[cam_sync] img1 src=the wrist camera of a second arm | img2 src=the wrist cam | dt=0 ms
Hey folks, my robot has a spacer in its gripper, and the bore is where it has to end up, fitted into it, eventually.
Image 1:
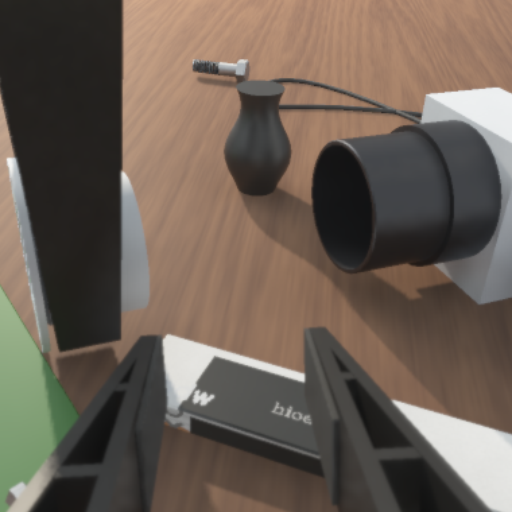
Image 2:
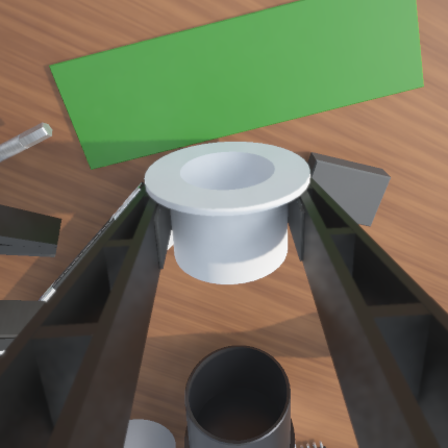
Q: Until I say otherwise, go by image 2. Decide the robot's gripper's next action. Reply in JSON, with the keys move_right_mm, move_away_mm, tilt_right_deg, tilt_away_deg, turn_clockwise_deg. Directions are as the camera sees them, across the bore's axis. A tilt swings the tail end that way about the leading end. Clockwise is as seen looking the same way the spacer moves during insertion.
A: {"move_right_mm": 0.0, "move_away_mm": -0.1, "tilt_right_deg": 0, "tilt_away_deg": 0, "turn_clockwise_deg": 0}

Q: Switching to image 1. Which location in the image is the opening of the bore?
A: (340, 208)

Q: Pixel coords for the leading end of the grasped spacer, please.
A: (132, 240)

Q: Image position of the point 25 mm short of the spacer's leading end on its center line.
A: (41, 254)

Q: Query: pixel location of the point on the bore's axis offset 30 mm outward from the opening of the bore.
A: (252, 221)

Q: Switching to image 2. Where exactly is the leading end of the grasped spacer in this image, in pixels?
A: (231, 246)

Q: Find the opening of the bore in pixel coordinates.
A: (237, 388)

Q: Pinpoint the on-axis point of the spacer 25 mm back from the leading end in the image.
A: (228, 181)

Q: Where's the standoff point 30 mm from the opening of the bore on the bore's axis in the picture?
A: (234, 329)

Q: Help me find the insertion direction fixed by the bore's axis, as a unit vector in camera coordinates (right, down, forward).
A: [0.03, 0.95, 0.32]

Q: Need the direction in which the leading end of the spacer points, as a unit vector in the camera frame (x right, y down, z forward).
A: [0.03, 0.95, 0.32]

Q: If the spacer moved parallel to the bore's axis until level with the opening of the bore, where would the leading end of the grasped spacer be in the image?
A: (237, 387)

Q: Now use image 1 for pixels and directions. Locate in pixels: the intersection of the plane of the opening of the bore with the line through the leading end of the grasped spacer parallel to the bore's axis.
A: (340, 208)
